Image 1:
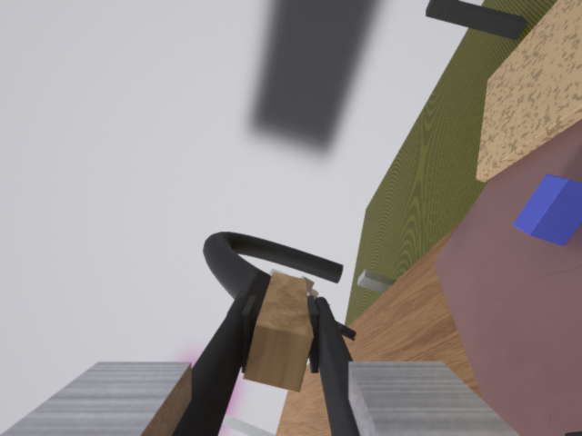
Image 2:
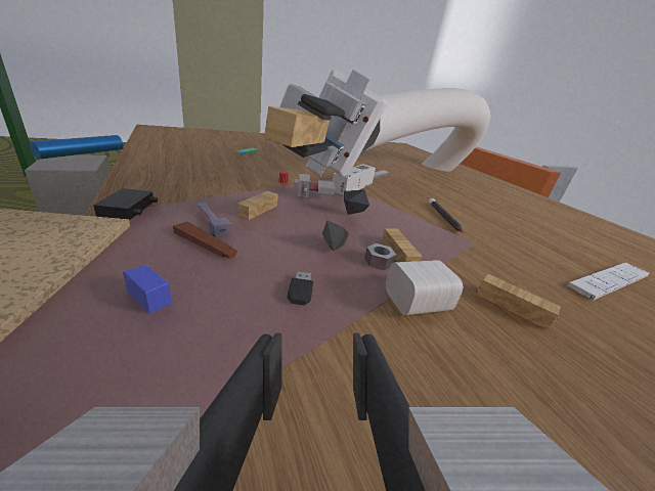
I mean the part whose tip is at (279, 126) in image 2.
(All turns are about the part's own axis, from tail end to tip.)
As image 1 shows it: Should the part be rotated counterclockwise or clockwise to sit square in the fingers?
counterclockwise
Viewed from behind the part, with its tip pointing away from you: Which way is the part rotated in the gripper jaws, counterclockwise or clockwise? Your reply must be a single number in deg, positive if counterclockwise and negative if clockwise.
-14
